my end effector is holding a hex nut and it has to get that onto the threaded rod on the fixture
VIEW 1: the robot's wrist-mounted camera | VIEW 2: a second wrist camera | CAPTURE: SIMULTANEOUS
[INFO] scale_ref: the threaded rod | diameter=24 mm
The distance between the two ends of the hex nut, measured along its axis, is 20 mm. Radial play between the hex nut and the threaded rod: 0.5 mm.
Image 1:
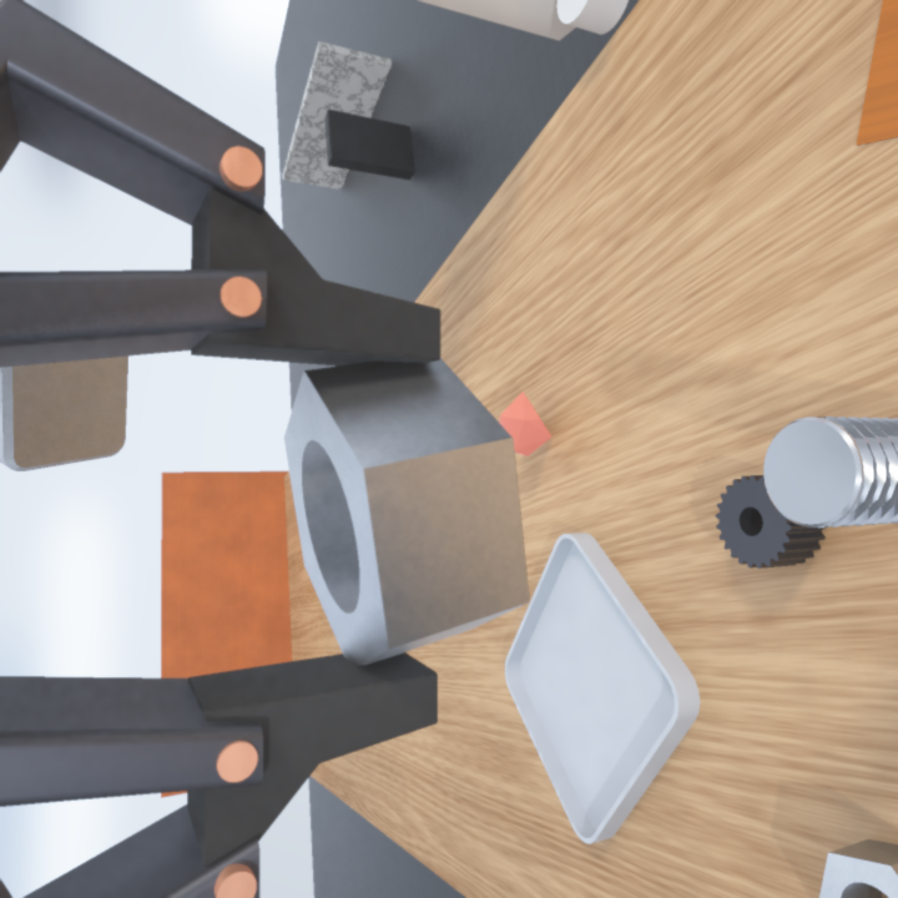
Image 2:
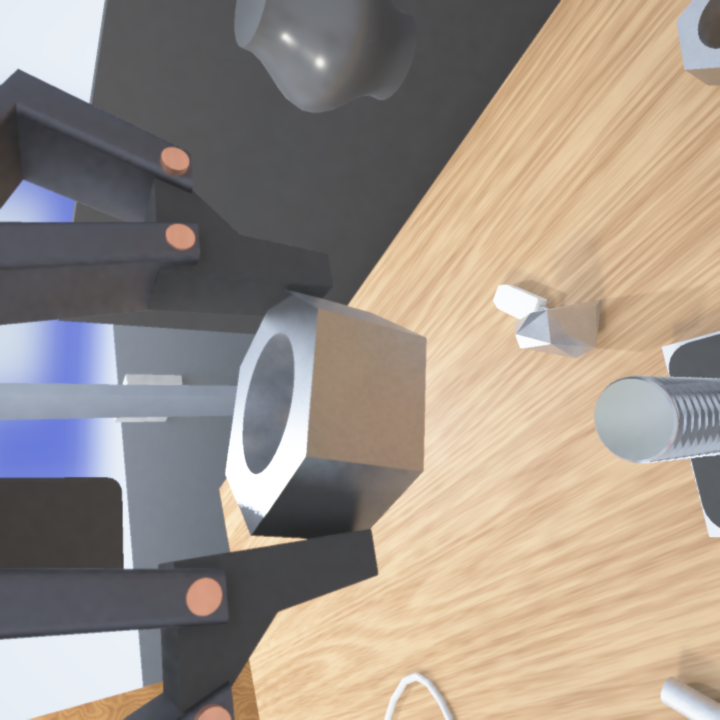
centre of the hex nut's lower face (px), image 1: [454, 496]
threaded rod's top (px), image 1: [806, 472]
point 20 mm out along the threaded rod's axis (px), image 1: [735, 473]
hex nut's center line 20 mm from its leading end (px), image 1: [330, 526]
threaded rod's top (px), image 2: [631, 419]
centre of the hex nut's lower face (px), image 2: [366, 419]
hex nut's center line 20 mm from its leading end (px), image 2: [268, 402]
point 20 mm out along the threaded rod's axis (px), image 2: [586, 421]
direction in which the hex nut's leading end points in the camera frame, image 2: [0.87, 0.20, 0.45]
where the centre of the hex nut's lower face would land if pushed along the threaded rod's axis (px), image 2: [614, 413]
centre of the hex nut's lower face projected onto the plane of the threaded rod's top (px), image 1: [824, 486]

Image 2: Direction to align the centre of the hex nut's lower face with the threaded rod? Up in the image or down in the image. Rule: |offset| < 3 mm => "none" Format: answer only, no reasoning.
none

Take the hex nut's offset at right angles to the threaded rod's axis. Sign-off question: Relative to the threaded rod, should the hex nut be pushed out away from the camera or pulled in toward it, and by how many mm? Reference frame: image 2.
In toward the camera, 4.7 mm

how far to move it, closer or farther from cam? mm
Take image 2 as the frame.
closer, 4.7 mm

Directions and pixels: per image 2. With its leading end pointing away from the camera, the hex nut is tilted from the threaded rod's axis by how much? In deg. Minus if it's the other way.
-5

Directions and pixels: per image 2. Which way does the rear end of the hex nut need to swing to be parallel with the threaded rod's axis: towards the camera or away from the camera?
towards

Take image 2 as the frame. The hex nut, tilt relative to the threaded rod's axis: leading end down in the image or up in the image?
down

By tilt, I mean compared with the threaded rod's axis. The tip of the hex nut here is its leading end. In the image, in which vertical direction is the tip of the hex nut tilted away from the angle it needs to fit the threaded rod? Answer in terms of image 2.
Down

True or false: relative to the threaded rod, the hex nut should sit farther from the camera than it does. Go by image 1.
True

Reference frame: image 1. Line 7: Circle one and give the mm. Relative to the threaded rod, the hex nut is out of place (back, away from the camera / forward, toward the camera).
Forward, toward the camera, 4.0 mm
